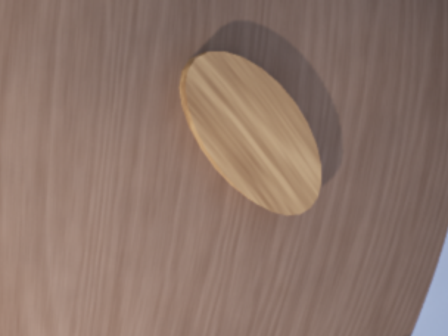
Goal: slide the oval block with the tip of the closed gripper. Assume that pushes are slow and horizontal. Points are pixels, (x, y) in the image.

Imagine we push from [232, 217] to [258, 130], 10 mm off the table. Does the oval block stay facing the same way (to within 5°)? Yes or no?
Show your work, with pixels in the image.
In the image, it goes mostly up.
The center of mass is at [255, 135].
The push's line passes through the center of mass.
Pushing up, through the center of mass, slides it with almost no turn.
Answer: Yes
